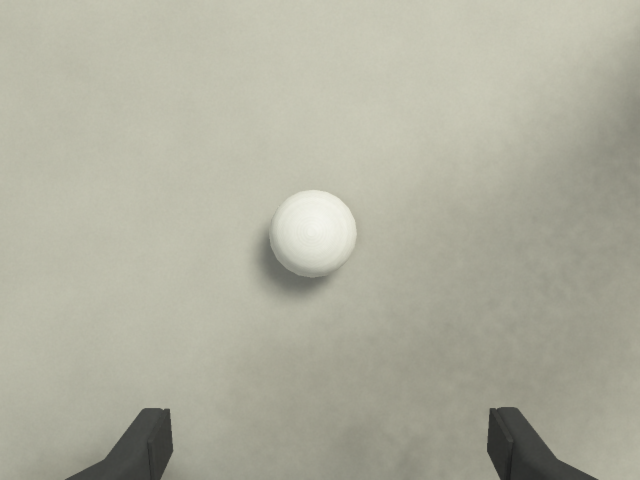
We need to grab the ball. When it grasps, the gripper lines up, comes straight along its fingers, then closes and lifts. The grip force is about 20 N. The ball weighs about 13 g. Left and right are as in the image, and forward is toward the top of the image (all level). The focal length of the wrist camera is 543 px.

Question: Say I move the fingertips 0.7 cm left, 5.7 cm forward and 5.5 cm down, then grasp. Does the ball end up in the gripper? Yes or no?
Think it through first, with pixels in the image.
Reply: Open fingertips: (195, 237) and (427, 236)
Their height above the table: 1.8 cm
Way in: clear.
The fingers overlap it by 1.6 cm from their tips.
Width at the pads: 3.3 cm
Once gripped, the pads press on it about 10° from head-on.
Weight: about 13 g
Center of mass: (312, 233)
The pads can hold that.
Answer: Yes
